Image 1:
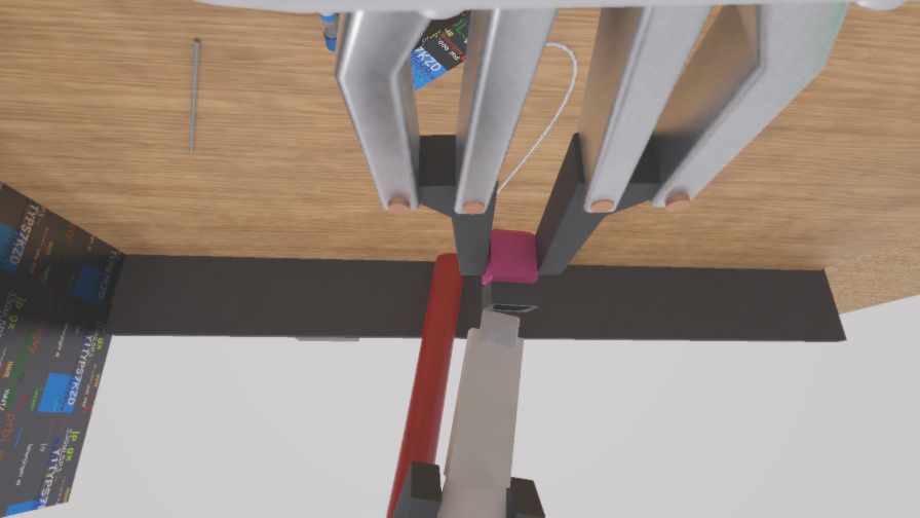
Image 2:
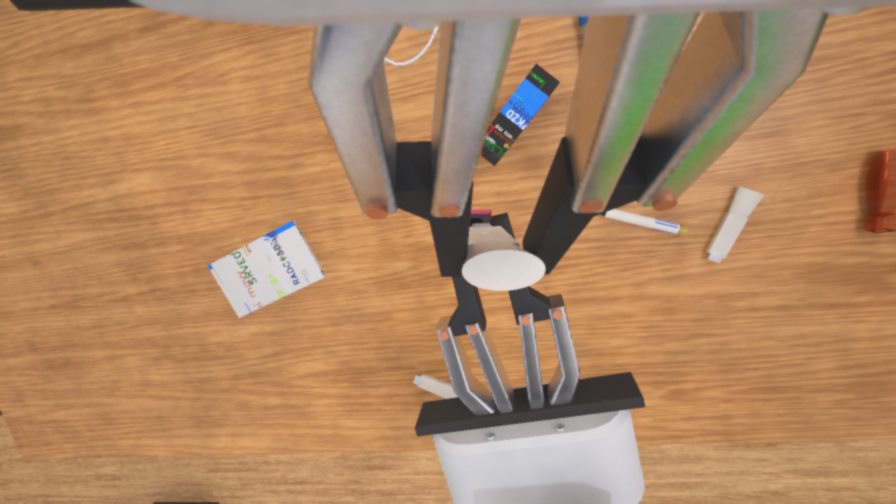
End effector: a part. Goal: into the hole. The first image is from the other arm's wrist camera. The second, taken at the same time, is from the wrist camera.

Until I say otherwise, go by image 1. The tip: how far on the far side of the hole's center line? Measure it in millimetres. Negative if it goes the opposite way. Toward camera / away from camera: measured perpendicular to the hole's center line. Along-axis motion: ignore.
-3
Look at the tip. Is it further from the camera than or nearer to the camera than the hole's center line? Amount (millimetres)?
3 mm nearer
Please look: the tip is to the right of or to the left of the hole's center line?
Left
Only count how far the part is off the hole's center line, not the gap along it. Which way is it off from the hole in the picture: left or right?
Left
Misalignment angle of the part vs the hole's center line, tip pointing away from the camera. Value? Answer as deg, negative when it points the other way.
4
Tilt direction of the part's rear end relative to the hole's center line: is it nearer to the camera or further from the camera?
Nearer
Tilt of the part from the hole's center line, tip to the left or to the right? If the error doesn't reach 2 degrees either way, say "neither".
Right
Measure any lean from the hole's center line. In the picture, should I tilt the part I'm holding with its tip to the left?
Yes
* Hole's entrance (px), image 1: (510, 308)
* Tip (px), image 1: (498, 315)
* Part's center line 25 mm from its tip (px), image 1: (486, 402)
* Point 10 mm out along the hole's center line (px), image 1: (511, 341)
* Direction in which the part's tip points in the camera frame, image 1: [0.17, -0.93, 0.33]
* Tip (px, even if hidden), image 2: (481, 231)
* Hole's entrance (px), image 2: (472, 226)
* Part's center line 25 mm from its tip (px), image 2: (487, 241)
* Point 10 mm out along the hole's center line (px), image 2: (469, 230)
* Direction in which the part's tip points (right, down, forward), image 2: [0.00, -0.21, 0.98]
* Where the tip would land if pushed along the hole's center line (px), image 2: (481, 230)
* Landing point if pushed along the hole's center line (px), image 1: (498, 306)
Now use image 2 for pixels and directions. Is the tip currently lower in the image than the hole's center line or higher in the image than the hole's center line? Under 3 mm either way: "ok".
ok
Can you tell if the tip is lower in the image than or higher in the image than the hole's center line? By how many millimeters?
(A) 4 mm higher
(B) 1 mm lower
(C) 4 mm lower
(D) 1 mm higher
B
